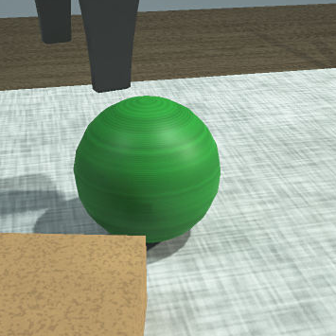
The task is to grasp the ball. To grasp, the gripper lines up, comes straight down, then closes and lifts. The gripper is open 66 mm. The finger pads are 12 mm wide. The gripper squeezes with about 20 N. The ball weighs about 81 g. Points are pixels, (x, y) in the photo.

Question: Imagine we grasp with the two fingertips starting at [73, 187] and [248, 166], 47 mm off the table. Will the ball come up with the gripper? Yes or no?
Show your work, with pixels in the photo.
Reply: Way in: clear.
Between the pads: nothing. They close 4 mm to the side of it.
Answer: No
